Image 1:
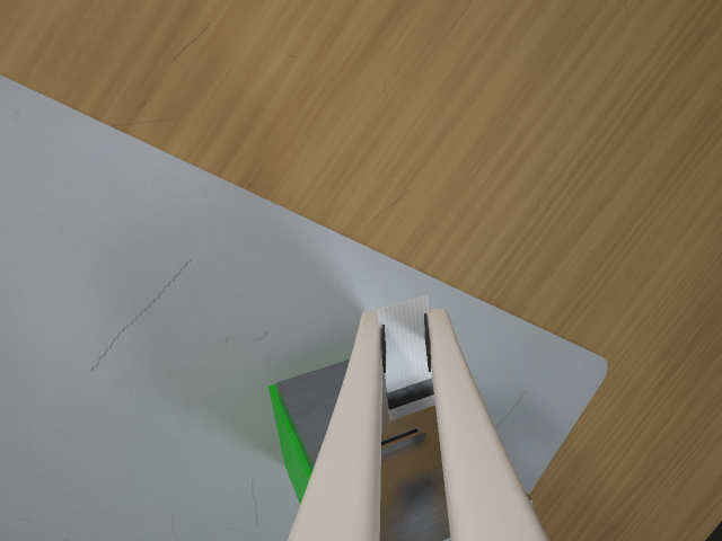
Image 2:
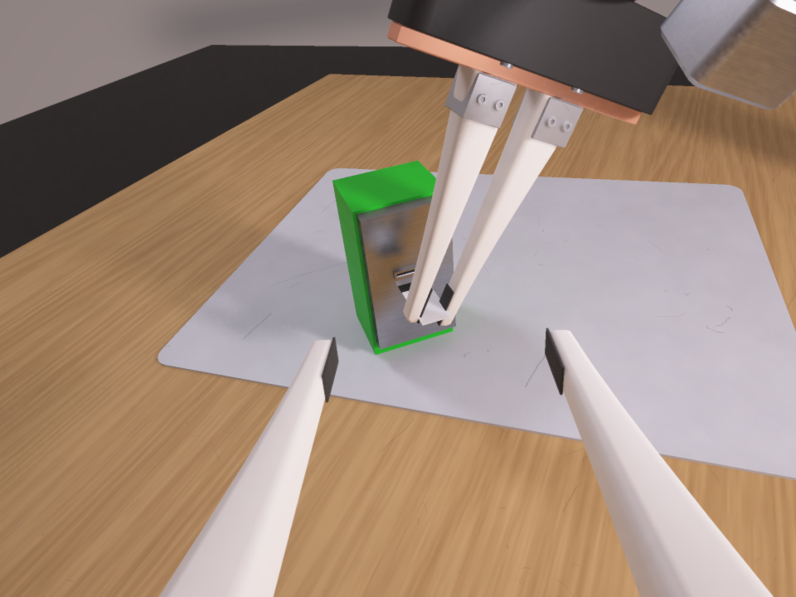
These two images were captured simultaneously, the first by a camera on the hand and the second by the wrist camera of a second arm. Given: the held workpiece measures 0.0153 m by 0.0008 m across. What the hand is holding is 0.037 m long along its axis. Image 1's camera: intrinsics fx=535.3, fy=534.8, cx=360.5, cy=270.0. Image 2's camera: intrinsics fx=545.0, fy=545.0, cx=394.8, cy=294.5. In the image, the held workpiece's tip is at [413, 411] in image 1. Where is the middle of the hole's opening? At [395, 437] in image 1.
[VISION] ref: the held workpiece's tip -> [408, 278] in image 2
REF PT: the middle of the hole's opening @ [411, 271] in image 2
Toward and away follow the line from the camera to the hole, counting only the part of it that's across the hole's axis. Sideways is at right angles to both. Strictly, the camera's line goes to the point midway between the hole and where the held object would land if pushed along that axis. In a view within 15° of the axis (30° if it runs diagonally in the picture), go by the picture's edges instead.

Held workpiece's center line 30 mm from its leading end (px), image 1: [405, 325]
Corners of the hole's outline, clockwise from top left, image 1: [370, 445], [416, 427], [419, 430], [372, 448]
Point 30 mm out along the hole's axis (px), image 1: [388, 357]
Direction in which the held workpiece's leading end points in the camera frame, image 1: [0.12, 0.90, 0.41]
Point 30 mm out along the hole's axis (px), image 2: [431, 302]
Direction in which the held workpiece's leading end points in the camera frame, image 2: [-0.34, -0.55, 0.76]
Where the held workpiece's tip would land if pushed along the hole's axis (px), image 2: [401, 268]
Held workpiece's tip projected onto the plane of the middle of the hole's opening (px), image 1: [415, 440]

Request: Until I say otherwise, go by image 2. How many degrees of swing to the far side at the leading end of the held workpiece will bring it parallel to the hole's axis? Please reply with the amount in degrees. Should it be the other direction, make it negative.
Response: 1

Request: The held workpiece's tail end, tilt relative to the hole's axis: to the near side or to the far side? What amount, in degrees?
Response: Far side, 1°

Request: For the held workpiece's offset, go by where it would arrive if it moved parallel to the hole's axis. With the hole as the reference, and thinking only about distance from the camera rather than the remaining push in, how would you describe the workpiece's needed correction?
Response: Further from the camera

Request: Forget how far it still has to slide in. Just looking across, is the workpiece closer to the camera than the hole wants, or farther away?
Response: closer

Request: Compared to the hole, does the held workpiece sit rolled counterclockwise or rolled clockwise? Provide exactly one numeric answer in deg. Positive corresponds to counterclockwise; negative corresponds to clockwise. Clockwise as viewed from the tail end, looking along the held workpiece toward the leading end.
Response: -2

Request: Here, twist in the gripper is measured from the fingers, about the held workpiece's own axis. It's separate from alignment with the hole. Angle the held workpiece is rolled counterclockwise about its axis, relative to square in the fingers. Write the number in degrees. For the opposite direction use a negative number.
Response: 24
